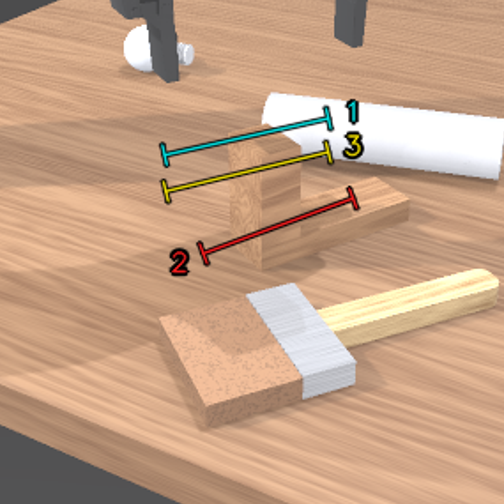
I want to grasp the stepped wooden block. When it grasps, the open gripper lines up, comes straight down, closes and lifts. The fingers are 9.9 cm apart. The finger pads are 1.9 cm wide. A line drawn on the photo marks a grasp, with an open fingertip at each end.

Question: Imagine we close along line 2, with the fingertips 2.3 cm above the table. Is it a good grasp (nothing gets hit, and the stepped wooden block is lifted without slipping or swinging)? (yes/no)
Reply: yes
